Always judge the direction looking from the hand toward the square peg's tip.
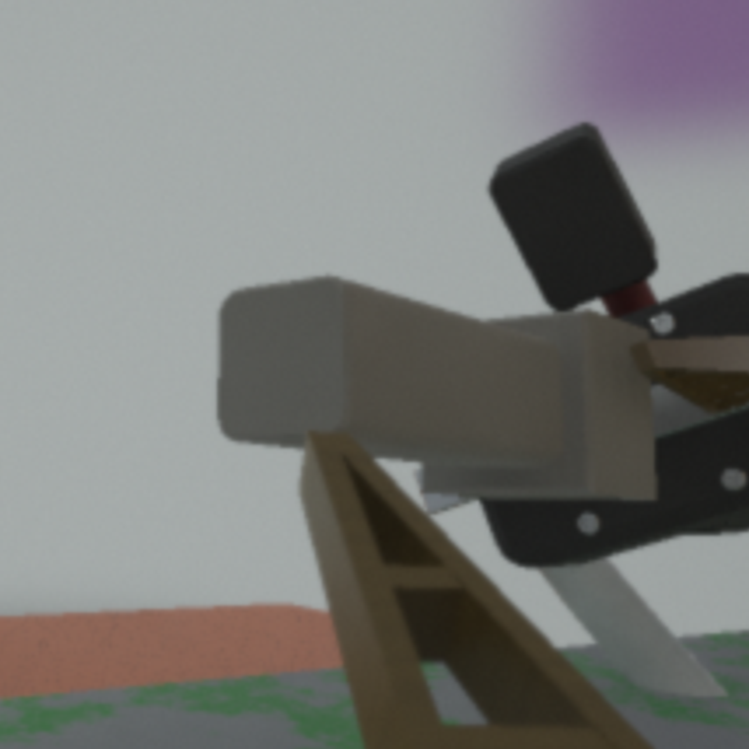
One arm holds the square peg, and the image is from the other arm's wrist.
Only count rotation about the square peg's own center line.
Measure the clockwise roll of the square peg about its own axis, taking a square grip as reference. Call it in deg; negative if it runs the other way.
-19
